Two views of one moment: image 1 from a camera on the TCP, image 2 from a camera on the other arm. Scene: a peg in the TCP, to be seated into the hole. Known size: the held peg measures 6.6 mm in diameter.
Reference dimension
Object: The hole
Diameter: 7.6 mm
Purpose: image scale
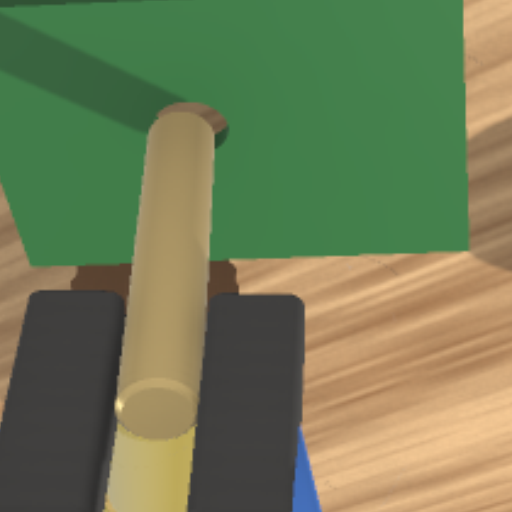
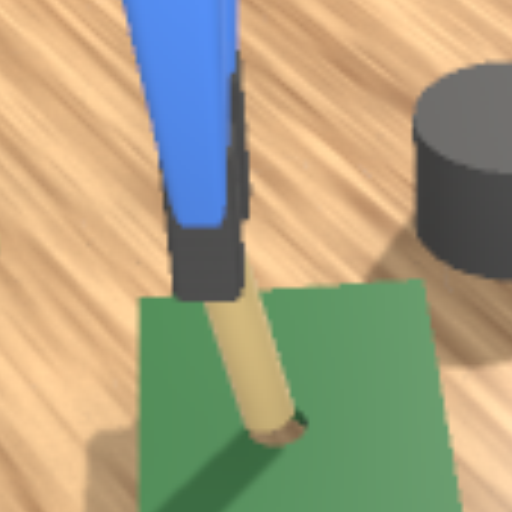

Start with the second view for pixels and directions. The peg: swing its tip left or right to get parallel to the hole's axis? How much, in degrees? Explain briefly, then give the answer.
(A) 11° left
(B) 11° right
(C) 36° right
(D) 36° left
Tip at (269, 418)
10 mm back along its center line: (249, 354)
If it were straight, that would be at (265, 355)
The difference has a component of 15.8 px left
At about 8.25 px/mm, that's 15.8 / 8.25 = 1.9 mm
Its rear end leans asin(1.9 / 10) = 11° that way, so its tip points right
=> A
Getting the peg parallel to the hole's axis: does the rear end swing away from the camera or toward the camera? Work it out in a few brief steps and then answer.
Tip at (269, 418)
10 mm back along its center line: (249, 354)
If it were straight, that would be at (265, 355)
The difference has a component of 4.2 px away from the camera
At about 5.28 px/mm, that's 4.2 / 5.28 = 0.8 mm
Its rear end leans asin(0.8 / 10) = 5° that way, so its tip points toward the camera
=> Toward
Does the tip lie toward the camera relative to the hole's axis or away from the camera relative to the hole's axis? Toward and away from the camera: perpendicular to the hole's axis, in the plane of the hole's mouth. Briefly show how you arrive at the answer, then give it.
The second view: tip at (269, 418), hole at (277, 425)
The first view: tip at (181, 136), hole at (191, 128)
Let g be the gap along the axis, d the offset away from the second view's camera, and s the offset to the right in the second view
s ≈ -0.8 mm
In the second view it looks 0.9 mm out along the axis: 0.75 g + 0.66 d = 0.9
In the first view it looks -0.8 mm across the axis (right is positive): 0.97 d + 0.23 s = -0.8
Solving: g = 1.8 mm, d = -0.6 mm
=> Toward
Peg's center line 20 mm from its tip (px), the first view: (170, 271)
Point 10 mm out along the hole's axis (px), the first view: (180, 204)
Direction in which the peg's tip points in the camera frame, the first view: [-0.05, -0.49, 0.87]
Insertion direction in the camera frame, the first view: [0.02, -0.65, 0.76]
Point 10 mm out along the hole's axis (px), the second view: (272, 363)
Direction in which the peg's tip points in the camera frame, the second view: [0.20, 0.76, 0.62]
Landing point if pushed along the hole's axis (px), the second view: (270, 429)
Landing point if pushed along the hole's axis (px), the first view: (183, 122)
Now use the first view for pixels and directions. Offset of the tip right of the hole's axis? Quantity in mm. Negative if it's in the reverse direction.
-0.8
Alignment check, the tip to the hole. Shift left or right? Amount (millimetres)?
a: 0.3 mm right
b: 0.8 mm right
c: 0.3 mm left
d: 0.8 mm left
b
